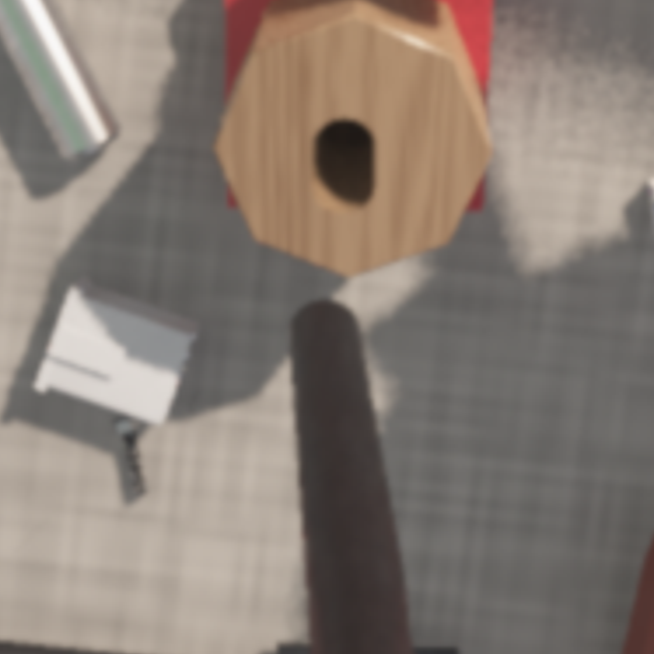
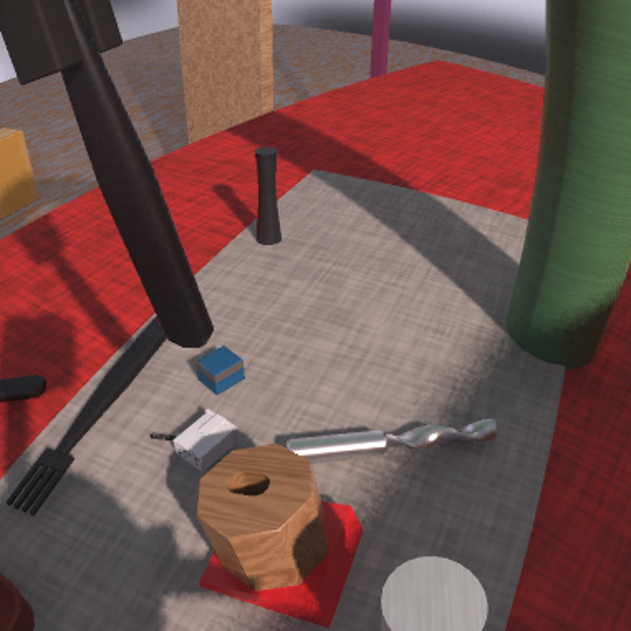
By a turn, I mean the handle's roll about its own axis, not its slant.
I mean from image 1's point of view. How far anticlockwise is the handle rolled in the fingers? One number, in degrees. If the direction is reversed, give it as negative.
2

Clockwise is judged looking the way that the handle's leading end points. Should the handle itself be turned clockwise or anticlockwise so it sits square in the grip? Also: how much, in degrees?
Clockwise, 2°
